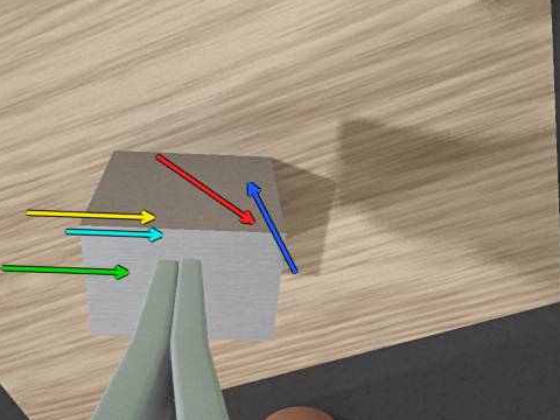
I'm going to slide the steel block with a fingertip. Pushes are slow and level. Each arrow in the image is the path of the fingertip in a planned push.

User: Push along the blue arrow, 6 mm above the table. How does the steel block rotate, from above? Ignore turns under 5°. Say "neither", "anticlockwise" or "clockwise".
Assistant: anticlockwise
